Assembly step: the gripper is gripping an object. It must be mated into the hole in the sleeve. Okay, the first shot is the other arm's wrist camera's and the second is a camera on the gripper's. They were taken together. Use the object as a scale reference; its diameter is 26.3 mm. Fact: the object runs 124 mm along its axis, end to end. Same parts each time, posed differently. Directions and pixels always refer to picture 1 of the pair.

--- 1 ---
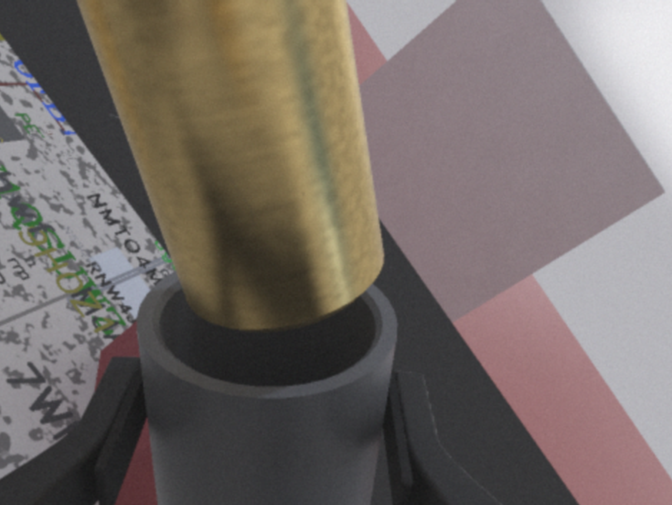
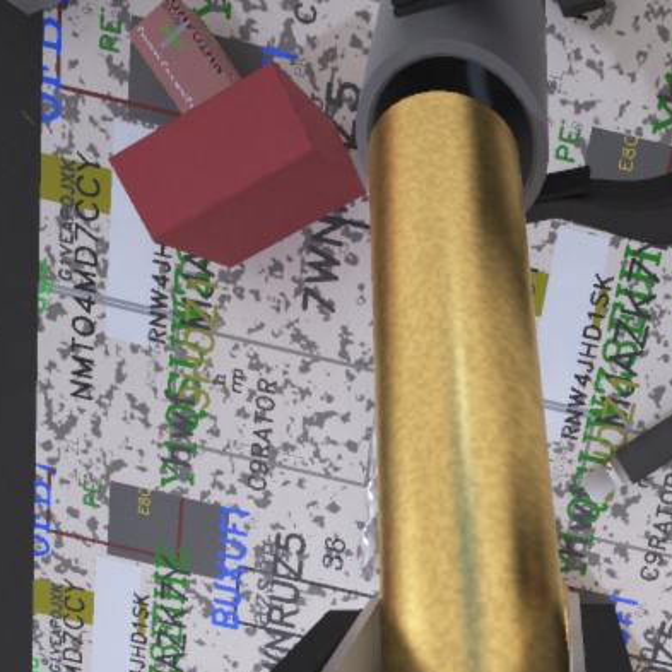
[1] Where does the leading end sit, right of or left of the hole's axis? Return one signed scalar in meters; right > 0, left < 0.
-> 0.0022

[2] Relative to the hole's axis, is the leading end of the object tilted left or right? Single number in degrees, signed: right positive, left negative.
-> 14

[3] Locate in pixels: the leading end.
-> (287, 281)

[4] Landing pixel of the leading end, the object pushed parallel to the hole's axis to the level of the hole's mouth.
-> (286, 312)

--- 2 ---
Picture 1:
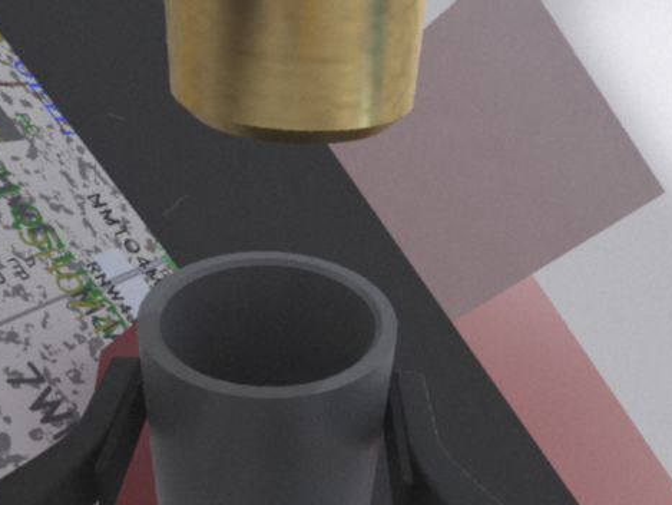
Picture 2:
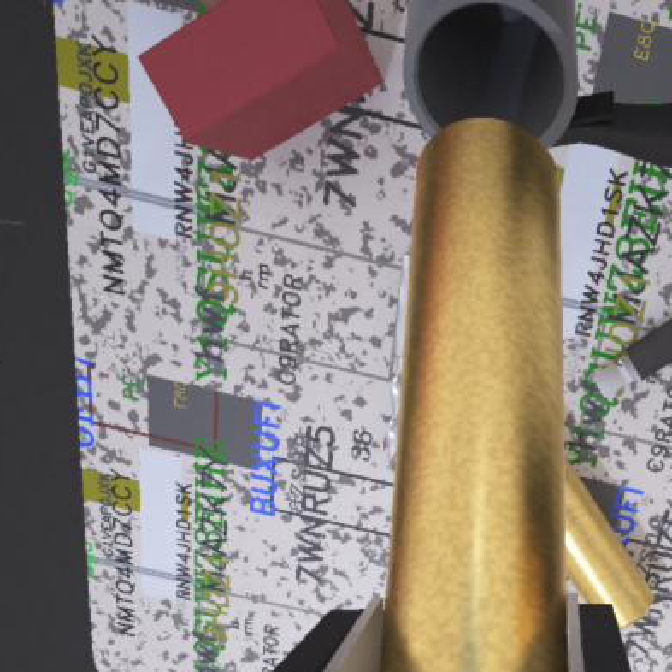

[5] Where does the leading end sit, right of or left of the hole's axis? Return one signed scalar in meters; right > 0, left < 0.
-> 0.0021

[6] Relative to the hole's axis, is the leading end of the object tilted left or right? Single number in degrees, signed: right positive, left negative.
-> 0

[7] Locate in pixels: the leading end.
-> (293, 109)

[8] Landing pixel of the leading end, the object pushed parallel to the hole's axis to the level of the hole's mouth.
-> (285, 316)
